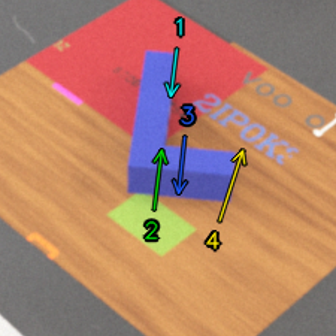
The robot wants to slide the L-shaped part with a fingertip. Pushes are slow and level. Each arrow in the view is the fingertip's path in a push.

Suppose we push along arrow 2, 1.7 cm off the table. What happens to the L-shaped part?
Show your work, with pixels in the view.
The push goes from (154, 209) to (161, 150).
In the view, it goes mostly up.
The center of mass is at (164, 135). Projected to the push's height, it's at (165, 127).
The push's line passes through the center of mass.
Pushing up, through the center of mass, slides it with almost no turn.
Answer: It slides along with almost no turn.
